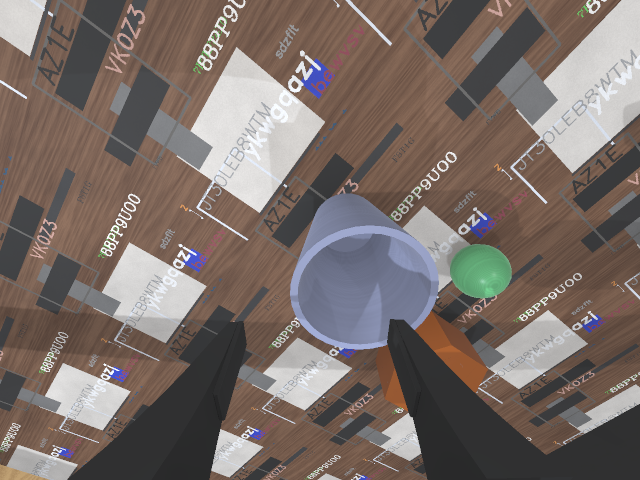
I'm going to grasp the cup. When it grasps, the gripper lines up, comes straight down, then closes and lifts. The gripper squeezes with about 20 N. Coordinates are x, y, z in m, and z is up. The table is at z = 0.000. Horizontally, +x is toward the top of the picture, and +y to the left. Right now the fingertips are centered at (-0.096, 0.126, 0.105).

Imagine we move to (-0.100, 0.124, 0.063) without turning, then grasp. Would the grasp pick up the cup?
Yes.

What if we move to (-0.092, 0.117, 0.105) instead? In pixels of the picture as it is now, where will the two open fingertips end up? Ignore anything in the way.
(268, 323) and (413, 322)

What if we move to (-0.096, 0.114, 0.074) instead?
(284, 288) and (398, 286)

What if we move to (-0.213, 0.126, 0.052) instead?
(278, 402) and (355, 401)

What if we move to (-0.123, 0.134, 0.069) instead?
(250, 323) and (353, 322)

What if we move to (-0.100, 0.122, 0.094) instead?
(261, 320) and (389, 318)

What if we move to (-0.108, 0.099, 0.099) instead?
(314, 342) and (444, 340)

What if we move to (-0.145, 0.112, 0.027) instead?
(296, 306) and (375, 305)

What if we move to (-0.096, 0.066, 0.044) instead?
(370, 258) and (465, 257)
